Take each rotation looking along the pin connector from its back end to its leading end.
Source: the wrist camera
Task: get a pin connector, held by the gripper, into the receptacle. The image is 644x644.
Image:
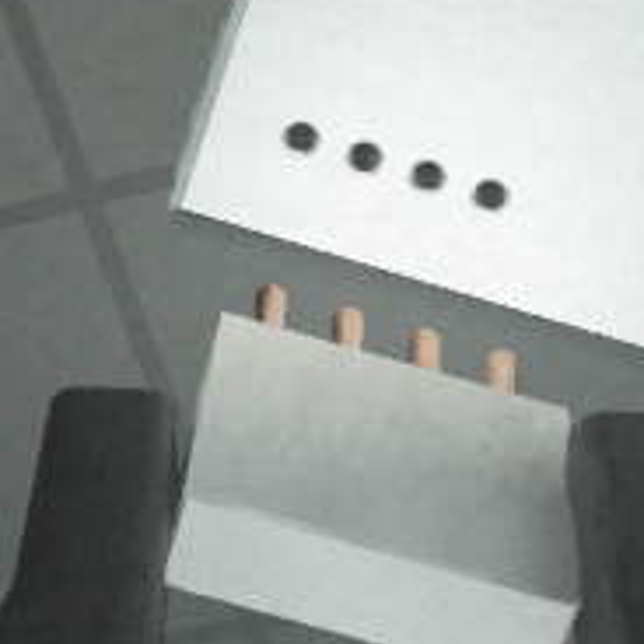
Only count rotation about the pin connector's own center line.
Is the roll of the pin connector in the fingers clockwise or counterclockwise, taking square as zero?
clockwise
